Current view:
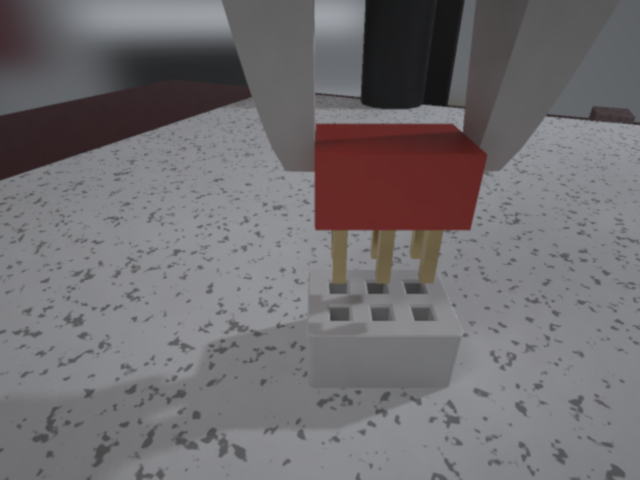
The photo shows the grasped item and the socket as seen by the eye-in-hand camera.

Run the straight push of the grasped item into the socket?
Yes. It's lined up and straight, so guide it straight in.

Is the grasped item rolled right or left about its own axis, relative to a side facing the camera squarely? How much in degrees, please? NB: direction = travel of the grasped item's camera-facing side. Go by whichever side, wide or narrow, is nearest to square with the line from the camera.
right, 10.5 deg
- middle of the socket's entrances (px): [378, 298]
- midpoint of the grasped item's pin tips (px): [379, 266]
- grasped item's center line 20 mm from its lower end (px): [385, 204]
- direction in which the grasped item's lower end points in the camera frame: [0.00, 0.86, 0.51]
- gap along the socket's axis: 11.2 mm
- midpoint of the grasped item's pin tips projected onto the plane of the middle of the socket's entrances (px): [376, 297]
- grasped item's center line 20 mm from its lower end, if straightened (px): [385, 204]
